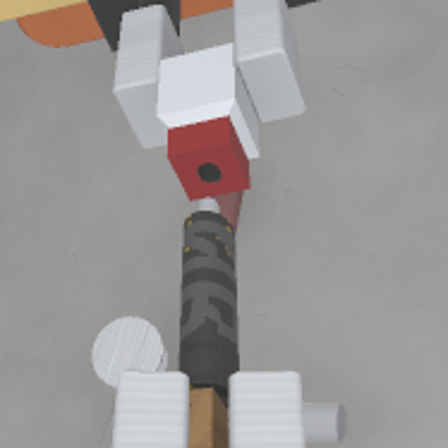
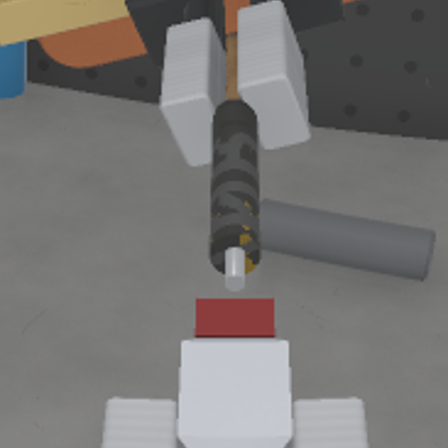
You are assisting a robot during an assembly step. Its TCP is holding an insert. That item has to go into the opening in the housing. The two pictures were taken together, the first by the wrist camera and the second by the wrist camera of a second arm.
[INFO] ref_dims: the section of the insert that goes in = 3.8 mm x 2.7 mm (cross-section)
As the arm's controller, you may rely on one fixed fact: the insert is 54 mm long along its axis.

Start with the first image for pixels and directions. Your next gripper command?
It's lined up and straight, so push it straight in.

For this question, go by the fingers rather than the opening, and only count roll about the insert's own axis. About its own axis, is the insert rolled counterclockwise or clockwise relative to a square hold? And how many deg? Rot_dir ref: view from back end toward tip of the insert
Unclear from this view: probably between 1.0 degrees clockwise and 32.0 degrees counterclockwise. I'd look again from closer, or from another side.

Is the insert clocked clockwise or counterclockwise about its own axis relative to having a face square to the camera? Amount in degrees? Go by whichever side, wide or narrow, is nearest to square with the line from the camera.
Unclear from this view: somewhere between 5.0 degrees clockwise and 29.0 degrees counterclockwise. I'd look again from closer, or from another side.
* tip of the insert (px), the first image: [209, 205]
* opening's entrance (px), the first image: [209, 173]
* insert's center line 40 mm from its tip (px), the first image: [209, 440]
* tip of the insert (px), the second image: [235, 283]
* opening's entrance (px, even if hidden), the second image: [235, 322]
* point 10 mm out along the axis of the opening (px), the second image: [235, 266]
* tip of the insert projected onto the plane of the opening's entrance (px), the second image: [235, 322]
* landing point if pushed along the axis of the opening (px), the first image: [209, 173]
